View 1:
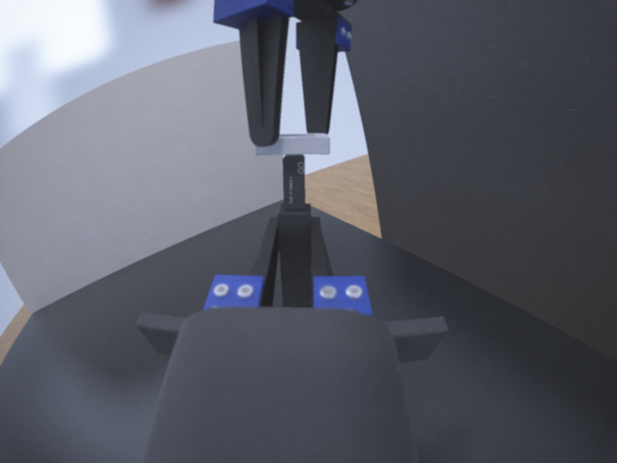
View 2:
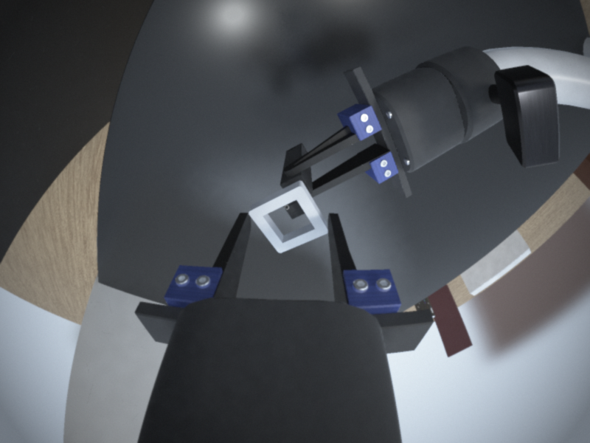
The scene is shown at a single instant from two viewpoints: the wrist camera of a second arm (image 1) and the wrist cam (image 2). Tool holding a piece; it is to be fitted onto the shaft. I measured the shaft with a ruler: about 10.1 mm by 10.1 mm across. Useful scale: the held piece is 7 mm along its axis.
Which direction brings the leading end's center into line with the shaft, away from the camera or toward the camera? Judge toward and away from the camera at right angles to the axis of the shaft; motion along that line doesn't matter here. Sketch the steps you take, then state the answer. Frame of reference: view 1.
View 1: leading end at [293, 150], shaft at [294, 155]
View 2: leading end at [289, 215], shaft at [295, 210]
Let g be the gap along the axis, d the offset away from view 1's camera, and s the offset to the right in view 1
s ≈ -0.1 mm
In view 1 it looks 2.4 mm out along the axis: 0.99 g + 0.13 d = 2.4
In view 2 it looks -3.0 mm across the axis (right is positive): -0.82 d - 0.57 s = -3.0
Solving: g = 1.9 mm, d = 3.7 mm
=> Toward

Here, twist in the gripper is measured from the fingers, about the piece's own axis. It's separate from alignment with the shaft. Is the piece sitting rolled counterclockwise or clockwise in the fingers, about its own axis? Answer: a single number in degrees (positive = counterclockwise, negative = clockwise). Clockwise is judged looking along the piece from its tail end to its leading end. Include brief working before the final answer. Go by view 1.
Across its leading end, its midline runs from [260, 151] to [327, 150]
Square in the fingers, that would run from [267, 149] to [324, 152]
So it's rolled about 29° counterclockwise
=> 29

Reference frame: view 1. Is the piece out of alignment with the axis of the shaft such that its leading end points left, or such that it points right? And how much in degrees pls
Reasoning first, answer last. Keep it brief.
Leading end at [293, 150]
10 mm back along its center line: [293, 129]
If it were straight, that would be at [293, 129]
The difference has a component of 0.0 px right
At about 2.12 px/mm, that's 0.0 / 2.12 = 0.0 mm
Its tail end leans asin(0.0 / 10) = 0° that way
=> 0°

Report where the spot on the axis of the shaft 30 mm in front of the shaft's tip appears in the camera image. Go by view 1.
[293, 91]

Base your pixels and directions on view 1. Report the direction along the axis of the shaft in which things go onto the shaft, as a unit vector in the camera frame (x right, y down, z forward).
[0.00, 0.91, 0.40]

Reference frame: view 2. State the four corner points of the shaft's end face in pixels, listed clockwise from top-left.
[285, 207], [298, 202], [304, 212], [292, 218]

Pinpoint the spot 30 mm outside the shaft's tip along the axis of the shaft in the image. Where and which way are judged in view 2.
[293, 244]

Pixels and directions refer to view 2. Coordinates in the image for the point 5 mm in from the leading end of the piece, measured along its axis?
[289, 220]

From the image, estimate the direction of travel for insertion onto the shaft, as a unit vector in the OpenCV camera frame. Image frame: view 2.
[0.03, -0.56, 0.83]

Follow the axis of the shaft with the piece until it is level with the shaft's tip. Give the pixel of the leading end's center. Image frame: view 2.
[289, 213]

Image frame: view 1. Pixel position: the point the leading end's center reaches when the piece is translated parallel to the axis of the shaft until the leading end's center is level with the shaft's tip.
[293, 154]
